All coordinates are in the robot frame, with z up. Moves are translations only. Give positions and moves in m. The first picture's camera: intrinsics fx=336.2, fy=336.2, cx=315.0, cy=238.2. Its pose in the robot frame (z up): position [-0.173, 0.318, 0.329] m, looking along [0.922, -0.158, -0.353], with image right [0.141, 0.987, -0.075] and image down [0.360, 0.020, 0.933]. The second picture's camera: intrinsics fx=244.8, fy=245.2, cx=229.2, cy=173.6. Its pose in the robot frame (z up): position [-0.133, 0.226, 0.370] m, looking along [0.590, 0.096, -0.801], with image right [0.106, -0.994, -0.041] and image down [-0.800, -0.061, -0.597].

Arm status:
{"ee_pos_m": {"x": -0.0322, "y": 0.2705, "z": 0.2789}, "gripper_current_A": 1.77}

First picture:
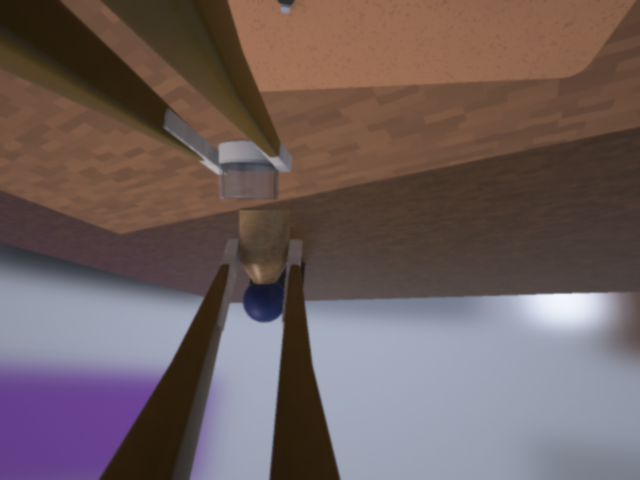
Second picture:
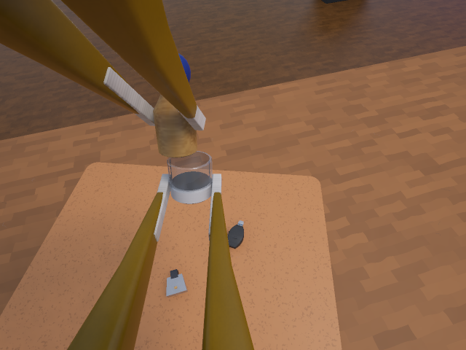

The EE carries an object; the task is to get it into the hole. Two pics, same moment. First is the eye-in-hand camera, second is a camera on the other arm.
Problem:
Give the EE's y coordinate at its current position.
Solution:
0.2705 m

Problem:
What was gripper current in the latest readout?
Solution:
1.77 A
